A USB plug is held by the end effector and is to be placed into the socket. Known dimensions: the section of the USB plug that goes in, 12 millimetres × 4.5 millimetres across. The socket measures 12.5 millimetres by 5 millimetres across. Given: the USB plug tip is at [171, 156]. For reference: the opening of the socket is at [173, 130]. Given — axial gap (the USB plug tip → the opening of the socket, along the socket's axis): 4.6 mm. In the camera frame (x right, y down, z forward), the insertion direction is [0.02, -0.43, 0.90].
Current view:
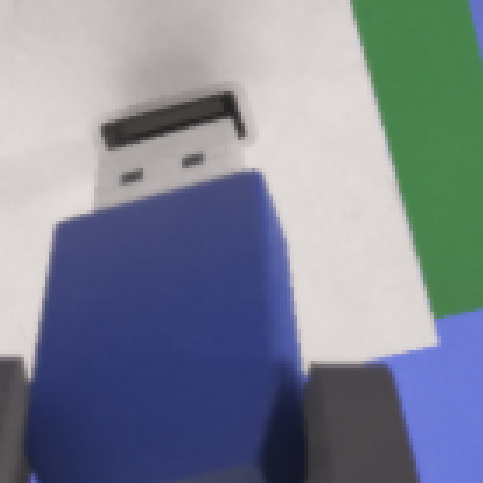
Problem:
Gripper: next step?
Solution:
It's lined up and straight, so push it straight in.
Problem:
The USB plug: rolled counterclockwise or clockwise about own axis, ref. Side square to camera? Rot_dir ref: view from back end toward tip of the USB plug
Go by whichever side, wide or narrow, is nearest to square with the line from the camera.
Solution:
Counterclockwise
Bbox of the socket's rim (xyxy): [98, 89, 248, 170]
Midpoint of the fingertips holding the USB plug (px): [166, 416]
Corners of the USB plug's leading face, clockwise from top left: [97, 152], [231, 115], [246, 159], [114, 195]
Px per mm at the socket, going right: 11.2
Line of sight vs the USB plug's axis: 30°
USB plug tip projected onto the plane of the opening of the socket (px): [172, 130]
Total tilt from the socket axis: 0°
